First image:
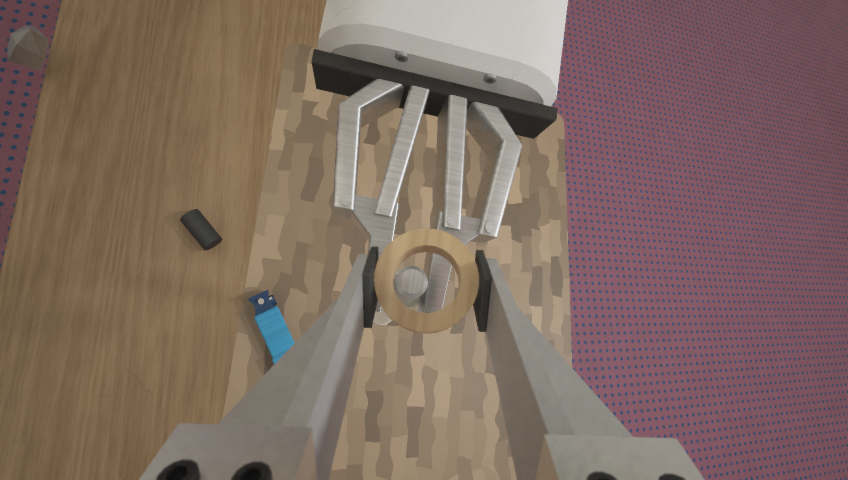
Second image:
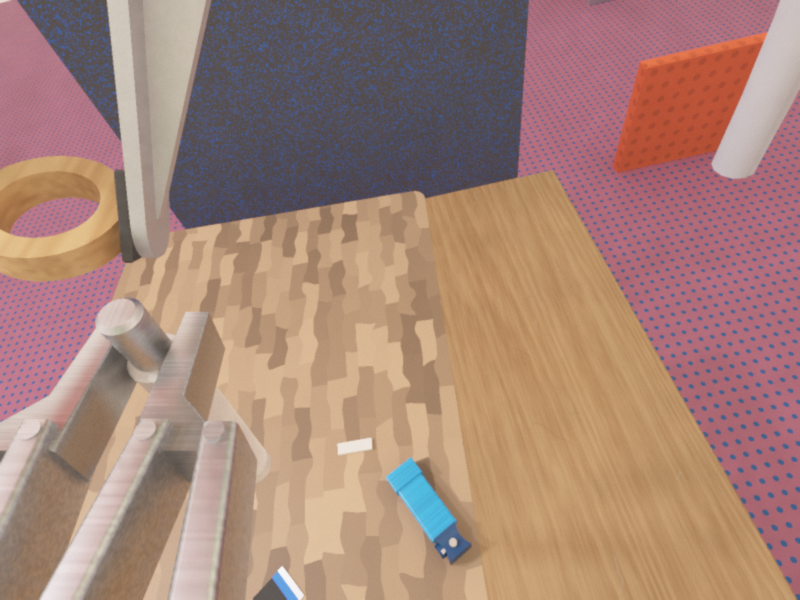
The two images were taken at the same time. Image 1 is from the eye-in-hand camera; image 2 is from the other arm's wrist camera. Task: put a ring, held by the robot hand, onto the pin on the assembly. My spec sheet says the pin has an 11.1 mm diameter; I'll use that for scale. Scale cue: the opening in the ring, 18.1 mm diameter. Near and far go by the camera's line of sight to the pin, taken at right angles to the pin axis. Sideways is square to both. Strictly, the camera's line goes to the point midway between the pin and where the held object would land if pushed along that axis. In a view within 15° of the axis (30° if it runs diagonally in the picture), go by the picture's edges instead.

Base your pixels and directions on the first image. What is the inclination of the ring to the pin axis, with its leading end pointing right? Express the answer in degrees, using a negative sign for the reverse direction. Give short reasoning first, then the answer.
Leading end at (426, 283)
10 mm back along its center line: (426, 275)
If it were straight, that would be at (433, 277)
The difference has a component of 6.6 px left
At about 3.82 px/mm, that's 6.6 / 3.82 = 1.7 mm
Its tail end leans asin(1.7 / 10) = 10° that way, so its leading end points right
Answer: 10

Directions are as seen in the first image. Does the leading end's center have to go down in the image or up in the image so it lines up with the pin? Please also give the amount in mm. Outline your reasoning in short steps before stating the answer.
Leading end at (426, 283), pin at (412, 281)
Gap along the axis ≈ 23.8 mm
Pushed straight on, it lands at (412, 294)
Its miss has a component of 13.2 px down in the image
Scale that way ≈ 2.96 px/mm
Offset = 13.2 / 2.96 = 4.5 mm
Answer: 4.5 mm up
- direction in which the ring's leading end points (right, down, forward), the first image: [-0.02, 0.29, 0.96]
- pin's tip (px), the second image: (116, 312)
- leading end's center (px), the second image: (62, 228)
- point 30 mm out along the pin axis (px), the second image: (35, 222)
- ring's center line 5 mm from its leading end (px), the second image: (51, 210)
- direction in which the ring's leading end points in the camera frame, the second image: [-0.16, 0.57, 0.80]
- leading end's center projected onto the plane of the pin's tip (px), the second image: (120, 297)

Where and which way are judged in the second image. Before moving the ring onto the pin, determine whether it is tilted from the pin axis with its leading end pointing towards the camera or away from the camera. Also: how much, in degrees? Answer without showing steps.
8 degrees away

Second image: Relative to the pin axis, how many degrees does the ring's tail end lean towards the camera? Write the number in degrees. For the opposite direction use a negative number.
8
